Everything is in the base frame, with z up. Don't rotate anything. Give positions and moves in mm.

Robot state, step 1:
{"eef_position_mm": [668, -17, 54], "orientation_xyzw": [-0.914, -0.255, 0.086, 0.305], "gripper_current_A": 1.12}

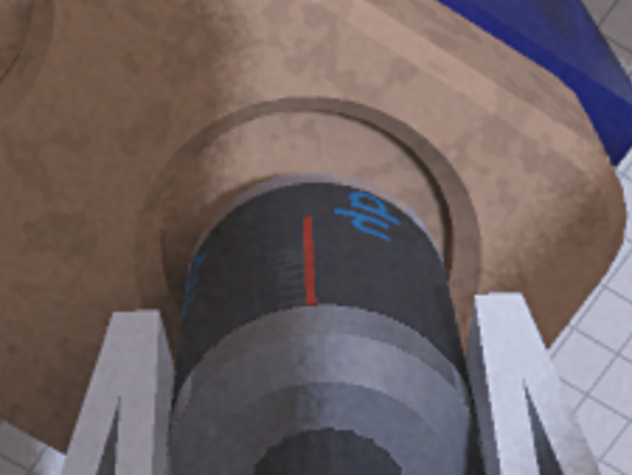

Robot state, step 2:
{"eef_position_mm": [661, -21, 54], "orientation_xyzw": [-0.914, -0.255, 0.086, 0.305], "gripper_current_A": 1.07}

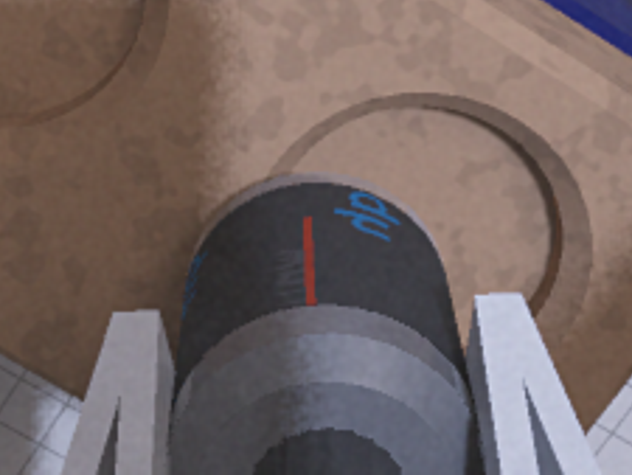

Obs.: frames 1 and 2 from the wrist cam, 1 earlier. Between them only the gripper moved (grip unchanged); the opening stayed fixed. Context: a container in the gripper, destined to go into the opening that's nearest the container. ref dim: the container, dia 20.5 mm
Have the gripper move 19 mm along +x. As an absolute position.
[680, -21, 54]
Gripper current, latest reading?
1.07 A
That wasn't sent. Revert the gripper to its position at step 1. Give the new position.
[668, -17, 54]
